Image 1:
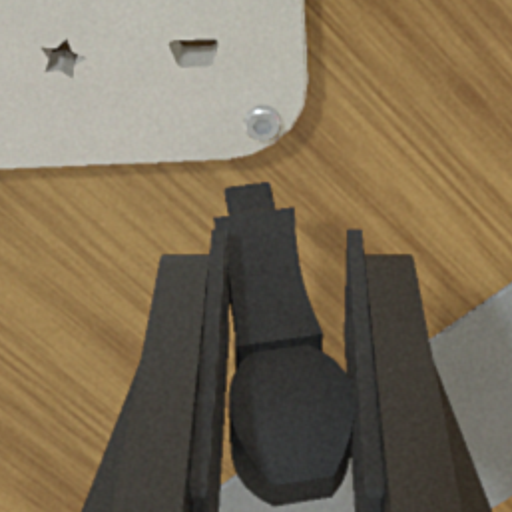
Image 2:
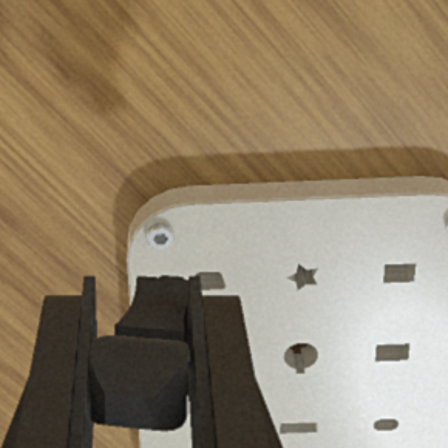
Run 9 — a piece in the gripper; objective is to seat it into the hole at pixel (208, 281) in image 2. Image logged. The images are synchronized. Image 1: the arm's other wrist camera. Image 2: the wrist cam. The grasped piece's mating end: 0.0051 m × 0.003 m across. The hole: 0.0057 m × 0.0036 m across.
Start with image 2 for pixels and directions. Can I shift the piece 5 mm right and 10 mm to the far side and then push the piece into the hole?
No. Tilt the piece's rear end 9° right and 15° to the far side, pivoting on its leading end. Roll it 2° counterclockwise, as seen from its rear end. Then make that move, and guide it straight in.
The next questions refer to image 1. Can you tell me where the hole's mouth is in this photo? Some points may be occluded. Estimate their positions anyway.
(194, 53)
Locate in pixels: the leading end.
(247, 192)
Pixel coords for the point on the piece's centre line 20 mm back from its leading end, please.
(277, 354)
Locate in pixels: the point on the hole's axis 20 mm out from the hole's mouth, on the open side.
(180, 152)
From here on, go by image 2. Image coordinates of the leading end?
(172, 285)
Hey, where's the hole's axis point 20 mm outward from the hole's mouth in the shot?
(217, 370)
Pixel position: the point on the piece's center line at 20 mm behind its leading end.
(149, 351)
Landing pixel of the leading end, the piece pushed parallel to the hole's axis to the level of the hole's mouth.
(169, 230)
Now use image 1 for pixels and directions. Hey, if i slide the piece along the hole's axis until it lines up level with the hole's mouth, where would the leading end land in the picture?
(250, 125)
